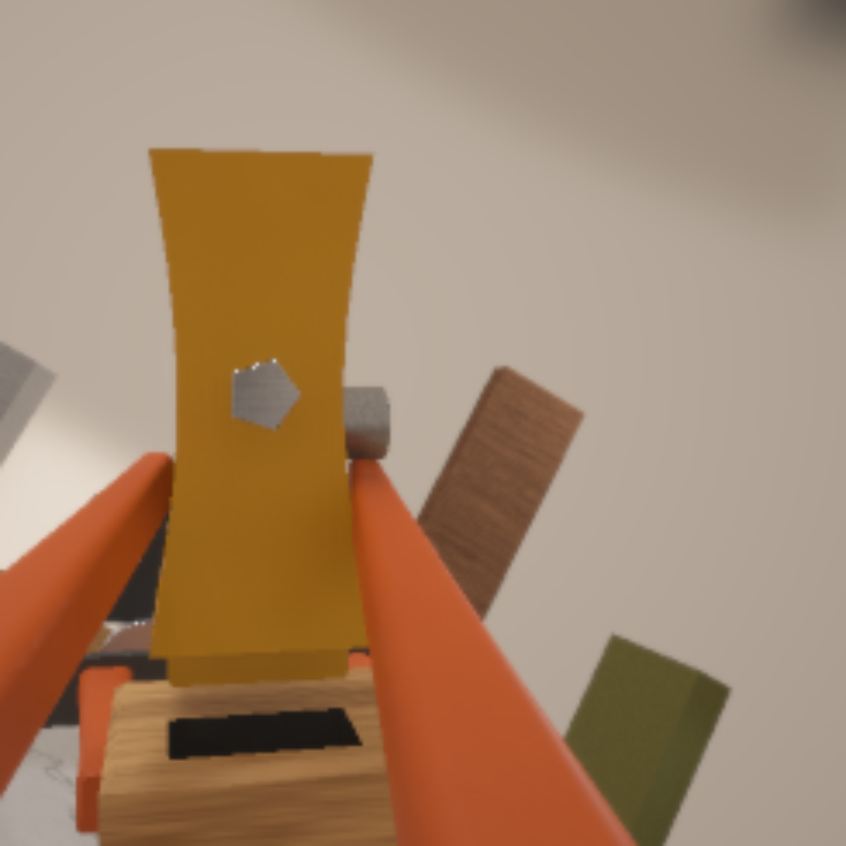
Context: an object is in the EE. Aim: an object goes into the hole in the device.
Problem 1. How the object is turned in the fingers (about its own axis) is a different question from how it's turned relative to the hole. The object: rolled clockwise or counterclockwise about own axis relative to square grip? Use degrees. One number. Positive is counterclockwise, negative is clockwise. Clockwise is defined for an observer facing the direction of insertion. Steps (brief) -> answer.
Across its tip, its midline runs from [172, 672] to [336, 664]
Square in the fingers, that would run from [173, 667] to [338, 668]
So it's rolled about 9° counterclockwise
So: 9
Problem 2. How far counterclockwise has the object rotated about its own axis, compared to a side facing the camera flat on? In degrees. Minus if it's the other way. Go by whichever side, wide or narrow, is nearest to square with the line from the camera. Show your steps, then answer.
Across its tip, its midline runs from [172, 672] to [336, 664]
Square to the camera, that would run from [172, 669] to [337, 666]
So it's rolled about 5° counterclockwise
So: 5
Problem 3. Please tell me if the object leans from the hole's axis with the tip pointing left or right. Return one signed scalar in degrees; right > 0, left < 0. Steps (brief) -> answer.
Tip at [255, 668]
50 mm back along its center line: [254, 340]
If it were straight, that would be at [254, 340]
The difference has a component of 0.0 px left
At about 6.53 px/mm, that's 0.0 / 6.53 = 0.0 mm
Its rear end leans asin(0.0 / 50) = 0° that way
So: 0
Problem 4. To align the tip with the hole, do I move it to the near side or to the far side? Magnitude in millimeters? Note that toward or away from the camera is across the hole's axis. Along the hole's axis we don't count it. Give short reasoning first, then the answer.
Tip at [255, 668], hole at [262, 732]
Gap along the axis ≈ 7.4 mm
Pushed straight in, it lands at [255, 716]
Its miss has a component of 15.6 px to the far side
Scale that way ≈ 2.89 px/mm
Offset = 15.6 / 2.89 = 5.4 mm
So: near side, 5.4 mm
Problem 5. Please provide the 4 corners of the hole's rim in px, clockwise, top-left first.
[167, 719], [343, 707], [363, 745], [168, 760]
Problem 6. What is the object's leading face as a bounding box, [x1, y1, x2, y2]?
[171, 651, 344, 687]
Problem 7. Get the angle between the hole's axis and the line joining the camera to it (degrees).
66°
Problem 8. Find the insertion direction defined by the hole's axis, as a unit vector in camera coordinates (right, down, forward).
[0.00, 1.00, -0.01]
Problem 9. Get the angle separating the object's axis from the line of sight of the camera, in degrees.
70°
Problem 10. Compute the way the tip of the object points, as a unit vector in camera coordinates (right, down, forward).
[0.00, 1.00, -0.01]
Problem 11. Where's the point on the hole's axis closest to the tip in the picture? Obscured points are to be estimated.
[261, 681]
